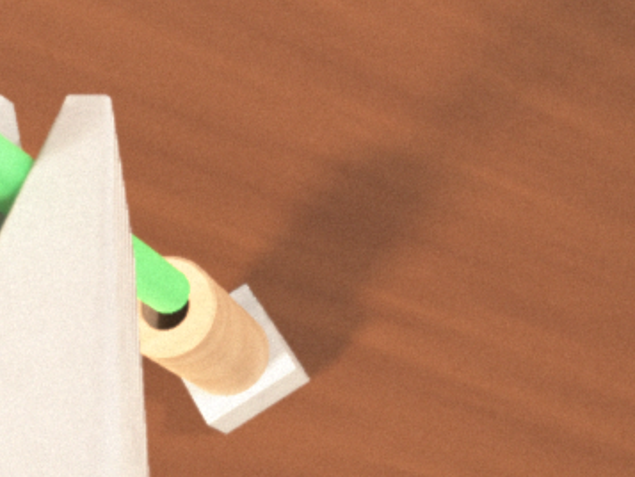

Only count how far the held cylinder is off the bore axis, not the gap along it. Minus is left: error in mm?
2.4 mm
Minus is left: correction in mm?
-2.4 mm
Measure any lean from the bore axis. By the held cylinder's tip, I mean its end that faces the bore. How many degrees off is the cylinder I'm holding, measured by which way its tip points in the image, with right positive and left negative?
2°
